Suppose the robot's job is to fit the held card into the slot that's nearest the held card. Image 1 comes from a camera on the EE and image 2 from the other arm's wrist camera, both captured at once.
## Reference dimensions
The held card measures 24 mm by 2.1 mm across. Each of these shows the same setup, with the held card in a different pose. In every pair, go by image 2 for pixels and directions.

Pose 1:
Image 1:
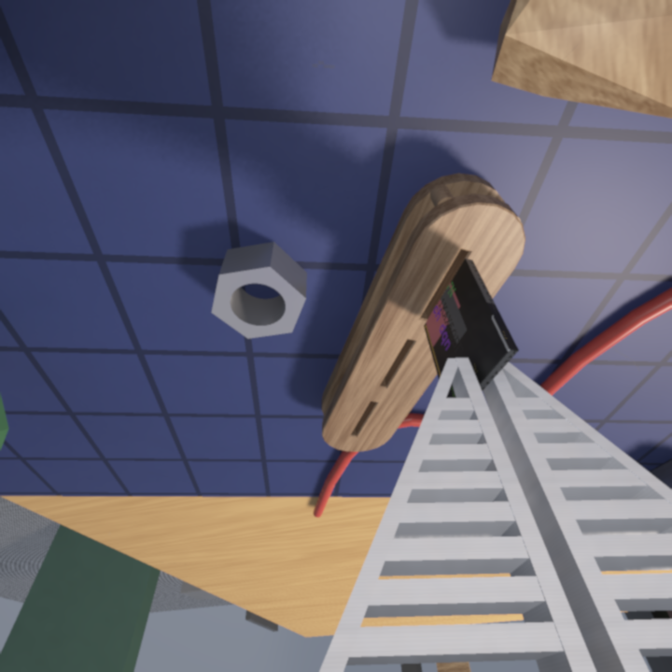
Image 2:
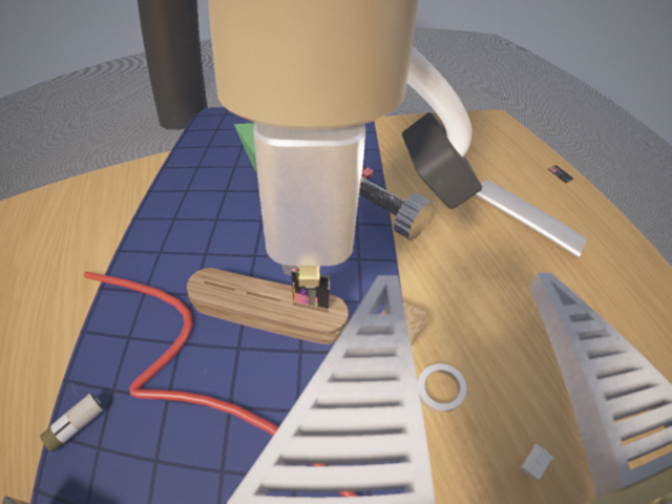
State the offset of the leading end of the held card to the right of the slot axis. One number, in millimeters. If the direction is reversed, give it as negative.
0.0

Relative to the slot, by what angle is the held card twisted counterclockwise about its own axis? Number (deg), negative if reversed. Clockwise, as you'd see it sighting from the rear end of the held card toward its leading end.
0.0

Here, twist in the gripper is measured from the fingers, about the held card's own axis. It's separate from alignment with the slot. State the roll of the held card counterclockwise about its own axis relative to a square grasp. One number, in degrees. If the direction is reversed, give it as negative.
-14.8

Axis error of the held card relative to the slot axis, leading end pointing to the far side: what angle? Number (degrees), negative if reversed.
-0.3

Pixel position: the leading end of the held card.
[310, 304]

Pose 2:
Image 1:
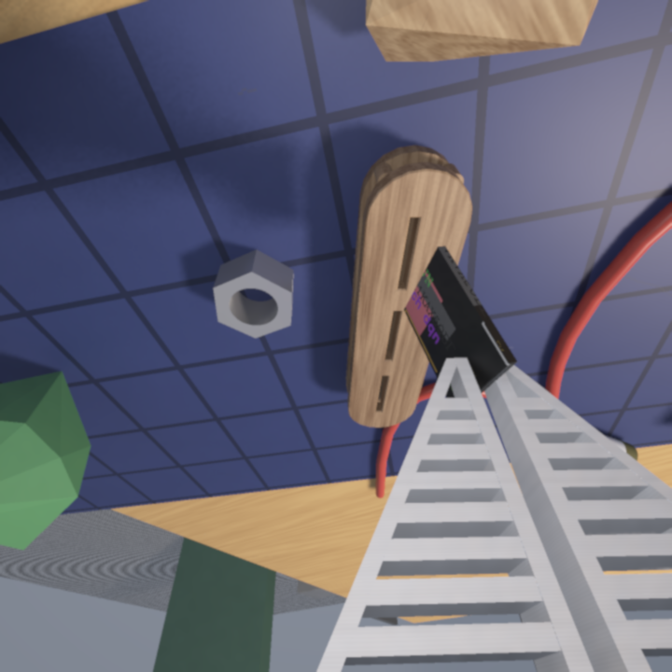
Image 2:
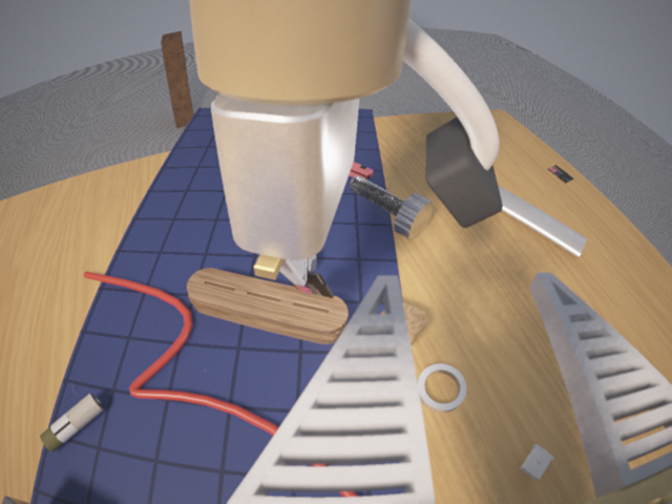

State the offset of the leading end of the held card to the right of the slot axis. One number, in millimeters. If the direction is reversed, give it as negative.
3.4

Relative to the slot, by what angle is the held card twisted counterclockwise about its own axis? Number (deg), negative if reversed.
-6.9

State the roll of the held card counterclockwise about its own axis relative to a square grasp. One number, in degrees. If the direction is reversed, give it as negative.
-8.8

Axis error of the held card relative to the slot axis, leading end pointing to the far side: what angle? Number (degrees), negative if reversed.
12.1

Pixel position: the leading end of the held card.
[316, 293]
